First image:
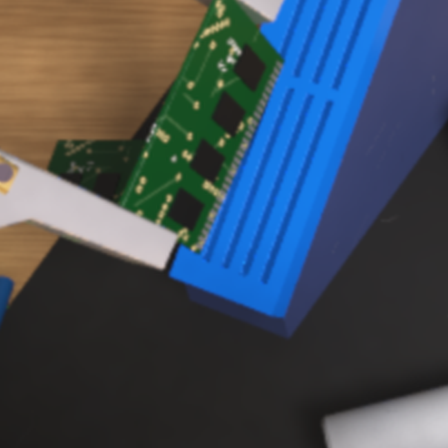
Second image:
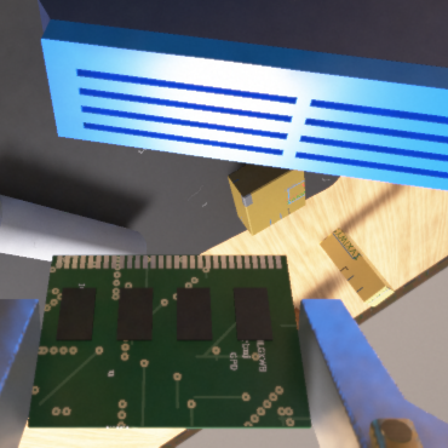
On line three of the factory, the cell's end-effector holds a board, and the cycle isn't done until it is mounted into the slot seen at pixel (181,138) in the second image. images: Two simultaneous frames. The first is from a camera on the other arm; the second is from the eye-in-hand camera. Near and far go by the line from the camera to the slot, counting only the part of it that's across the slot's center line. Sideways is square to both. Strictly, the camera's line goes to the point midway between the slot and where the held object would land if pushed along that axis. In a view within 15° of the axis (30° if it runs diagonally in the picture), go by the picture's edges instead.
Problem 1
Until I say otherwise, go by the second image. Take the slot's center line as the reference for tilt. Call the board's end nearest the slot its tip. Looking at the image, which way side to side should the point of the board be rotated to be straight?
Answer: Right

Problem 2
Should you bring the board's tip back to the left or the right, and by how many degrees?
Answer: The right, 9°

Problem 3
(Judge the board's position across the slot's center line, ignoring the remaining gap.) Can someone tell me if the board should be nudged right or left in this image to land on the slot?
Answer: It should be nudged left.

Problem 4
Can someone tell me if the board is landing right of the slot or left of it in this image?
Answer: It's landing right of it.
